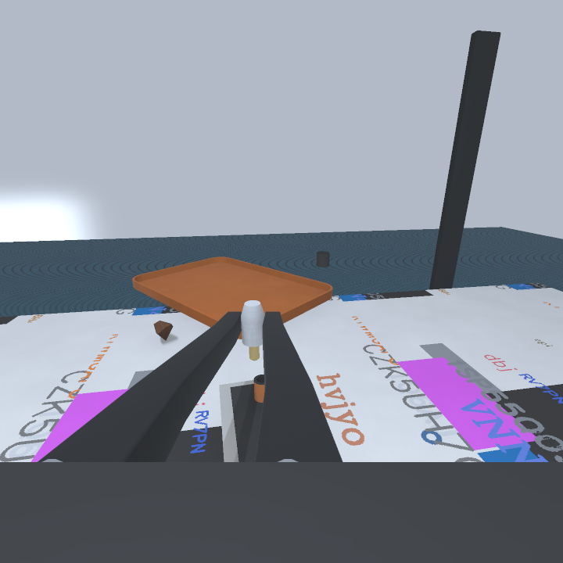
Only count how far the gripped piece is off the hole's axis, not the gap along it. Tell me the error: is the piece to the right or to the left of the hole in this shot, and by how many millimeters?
To the left, 3.6 millimeters
